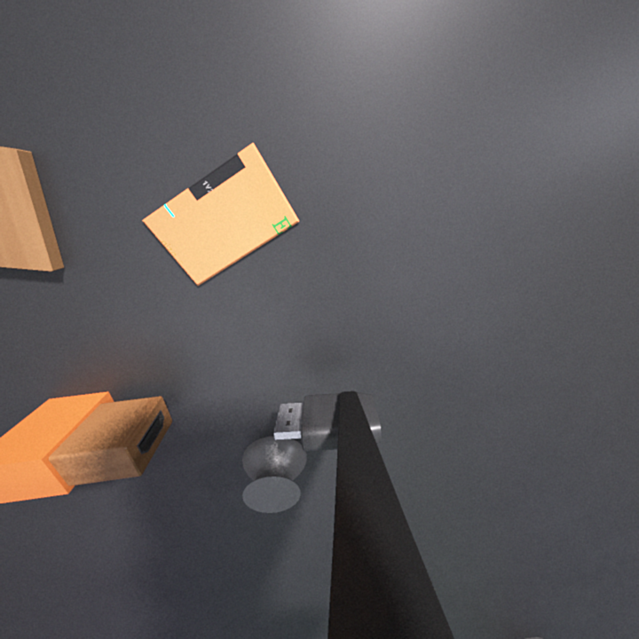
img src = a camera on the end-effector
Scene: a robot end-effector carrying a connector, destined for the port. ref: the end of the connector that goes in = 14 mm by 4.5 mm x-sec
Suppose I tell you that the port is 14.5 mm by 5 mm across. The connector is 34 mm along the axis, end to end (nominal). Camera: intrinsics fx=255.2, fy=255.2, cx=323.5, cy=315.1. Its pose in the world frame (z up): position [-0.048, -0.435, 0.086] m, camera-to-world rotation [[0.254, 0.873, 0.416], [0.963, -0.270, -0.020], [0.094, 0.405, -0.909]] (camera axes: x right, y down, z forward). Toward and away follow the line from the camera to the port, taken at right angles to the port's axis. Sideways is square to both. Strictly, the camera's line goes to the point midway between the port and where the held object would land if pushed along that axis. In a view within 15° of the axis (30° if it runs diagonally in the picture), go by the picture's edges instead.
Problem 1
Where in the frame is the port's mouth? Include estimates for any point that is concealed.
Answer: x=152, y=432
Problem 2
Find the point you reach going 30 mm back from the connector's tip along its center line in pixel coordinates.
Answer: x=364, y=417
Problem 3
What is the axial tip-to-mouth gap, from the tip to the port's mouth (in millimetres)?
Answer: 43.7 mm
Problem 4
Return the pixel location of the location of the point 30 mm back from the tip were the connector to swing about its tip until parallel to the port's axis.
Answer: x=363, y=411
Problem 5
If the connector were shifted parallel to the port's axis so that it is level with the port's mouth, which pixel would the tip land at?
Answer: x=148, y=439
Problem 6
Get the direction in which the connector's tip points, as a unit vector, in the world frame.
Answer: [-0.18, -0.98, -0.09]
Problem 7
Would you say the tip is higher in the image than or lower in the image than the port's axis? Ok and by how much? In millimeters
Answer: lower, 2.1 mm
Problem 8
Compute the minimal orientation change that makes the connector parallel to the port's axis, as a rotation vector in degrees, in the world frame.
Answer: [-5, 1, 0]
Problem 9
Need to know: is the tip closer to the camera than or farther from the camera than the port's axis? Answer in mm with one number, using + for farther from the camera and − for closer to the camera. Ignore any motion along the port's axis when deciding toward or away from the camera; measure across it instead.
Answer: -2.1
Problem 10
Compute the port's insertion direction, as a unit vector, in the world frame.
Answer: [-0.18, -0.98, 0.00]
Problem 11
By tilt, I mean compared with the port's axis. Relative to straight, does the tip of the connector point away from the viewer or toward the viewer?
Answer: away
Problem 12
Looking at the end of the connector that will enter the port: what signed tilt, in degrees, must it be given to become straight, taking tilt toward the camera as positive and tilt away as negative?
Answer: 3.5°
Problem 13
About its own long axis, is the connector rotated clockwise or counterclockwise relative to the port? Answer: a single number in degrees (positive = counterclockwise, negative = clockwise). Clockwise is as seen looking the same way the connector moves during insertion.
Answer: -5.1
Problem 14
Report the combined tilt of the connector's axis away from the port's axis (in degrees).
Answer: 5.1 deg
